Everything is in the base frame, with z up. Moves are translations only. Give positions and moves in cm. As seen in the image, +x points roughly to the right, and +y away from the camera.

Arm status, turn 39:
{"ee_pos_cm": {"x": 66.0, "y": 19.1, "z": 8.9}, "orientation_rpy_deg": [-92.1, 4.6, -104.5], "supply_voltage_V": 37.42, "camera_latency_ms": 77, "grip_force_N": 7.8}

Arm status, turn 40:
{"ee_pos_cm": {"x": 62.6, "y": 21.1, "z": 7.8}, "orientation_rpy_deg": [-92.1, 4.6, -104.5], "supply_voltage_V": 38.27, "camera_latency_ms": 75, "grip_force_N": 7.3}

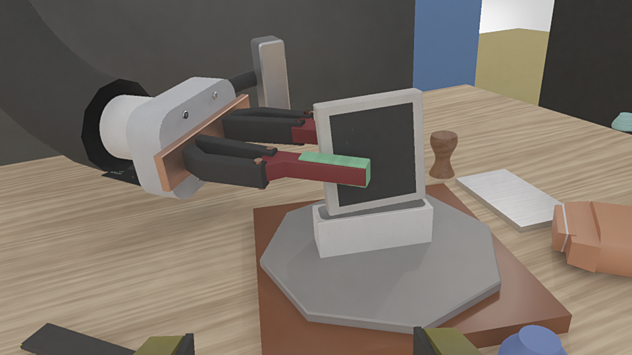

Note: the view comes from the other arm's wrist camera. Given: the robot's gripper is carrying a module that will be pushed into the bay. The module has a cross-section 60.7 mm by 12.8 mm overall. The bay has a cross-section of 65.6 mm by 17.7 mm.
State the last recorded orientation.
[-92.1, 4.6, -104.5]
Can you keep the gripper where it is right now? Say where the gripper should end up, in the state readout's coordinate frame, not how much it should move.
{"x": 62.6, "y": 21.1, "z": 7.8}
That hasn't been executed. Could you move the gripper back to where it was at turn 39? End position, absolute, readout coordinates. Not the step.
{"x": 66.0, "y": 19.1, "z": 8.9}
